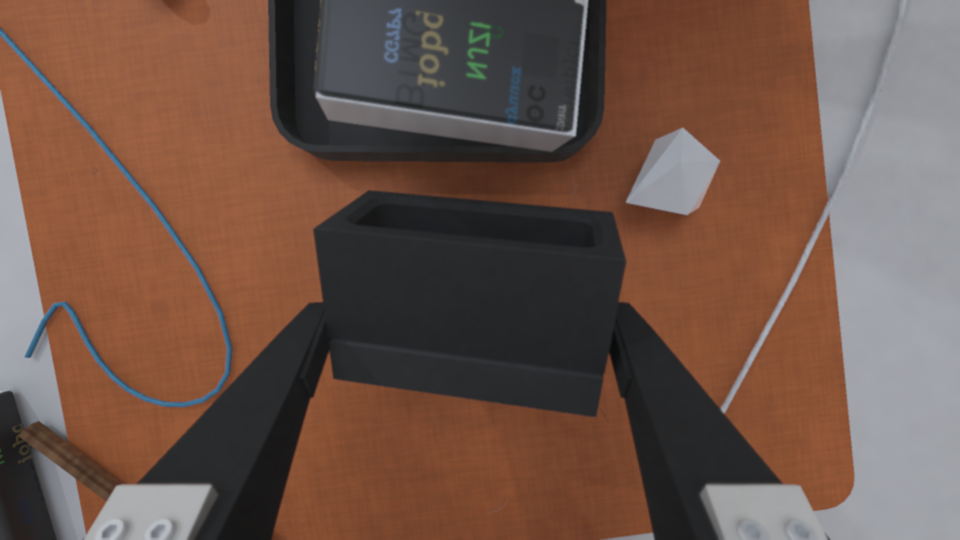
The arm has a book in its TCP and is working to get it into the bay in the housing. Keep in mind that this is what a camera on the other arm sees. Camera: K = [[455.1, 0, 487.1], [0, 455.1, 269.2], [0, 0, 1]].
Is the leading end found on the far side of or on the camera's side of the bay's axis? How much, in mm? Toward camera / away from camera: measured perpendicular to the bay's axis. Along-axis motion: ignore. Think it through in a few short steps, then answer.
Leading end at [446, 127], bay at [476, 218]
Gap along the axis ≈ 23.9 mm
Pushed straight in, it lands at [446, 219]
Its miss has a component of 1.4 px towards the camera
Scale that way ≈ 1.26 px/mm
Offset = 1.4 / 1.26 = 1.1 mm
Final answer: camera's side, 1.1 mm

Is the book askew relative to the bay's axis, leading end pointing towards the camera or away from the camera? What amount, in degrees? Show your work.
If it were straight, the book would be seen about 81° from end-on
It's seen about 106° from end-on
Its back end leans 106 - 81 = 25° away from the camera, so its leading end points towards the camera
Final answer: towards, 25°

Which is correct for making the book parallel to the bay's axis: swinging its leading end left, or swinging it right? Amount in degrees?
right, 4°

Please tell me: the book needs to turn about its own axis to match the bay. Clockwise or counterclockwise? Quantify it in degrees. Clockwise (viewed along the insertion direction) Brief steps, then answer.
Across its leading end, its midline runs from [320, 109] to [560, 144]
Matched to the bay, that would run from [332, 121] to [568, 133]
So it's rolled about 19° counterclockwise
Final answer: clockwise, 19°

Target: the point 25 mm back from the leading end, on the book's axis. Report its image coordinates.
[455, 25]

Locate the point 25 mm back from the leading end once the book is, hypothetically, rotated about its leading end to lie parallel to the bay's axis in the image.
[447, 10]
